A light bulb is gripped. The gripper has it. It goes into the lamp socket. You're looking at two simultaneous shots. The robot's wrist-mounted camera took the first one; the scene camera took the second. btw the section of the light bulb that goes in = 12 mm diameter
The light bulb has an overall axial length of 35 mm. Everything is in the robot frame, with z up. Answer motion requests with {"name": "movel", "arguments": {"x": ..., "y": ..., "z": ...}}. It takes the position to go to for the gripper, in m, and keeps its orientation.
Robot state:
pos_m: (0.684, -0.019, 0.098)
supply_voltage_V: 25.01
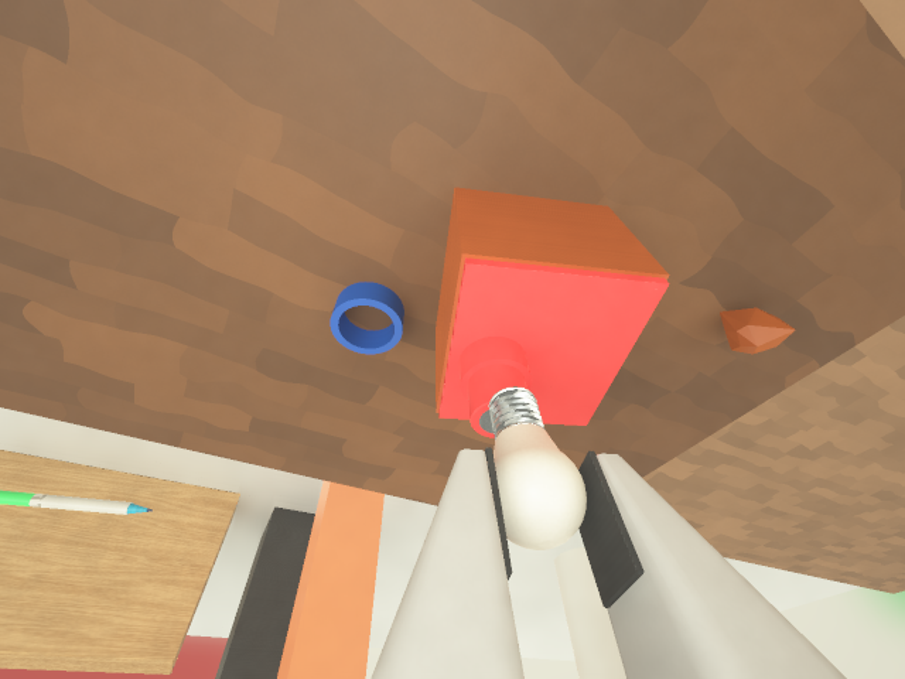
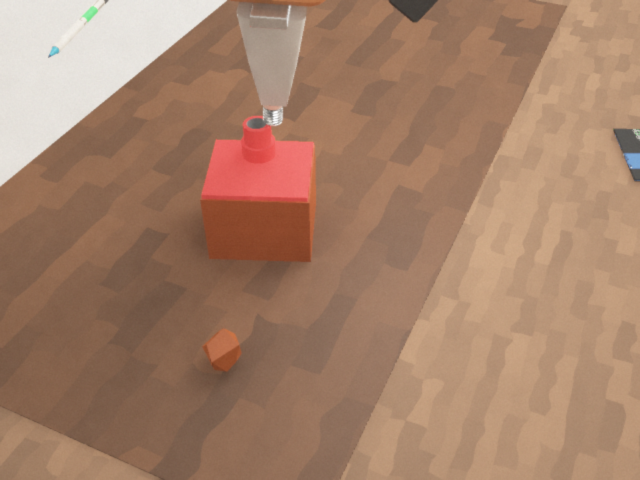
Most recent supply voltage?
25.01 V

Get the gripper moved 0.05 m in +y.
{"name": "movel", "arguments": {"x": 0.684, "y": 0.031, "z": 0.098}}
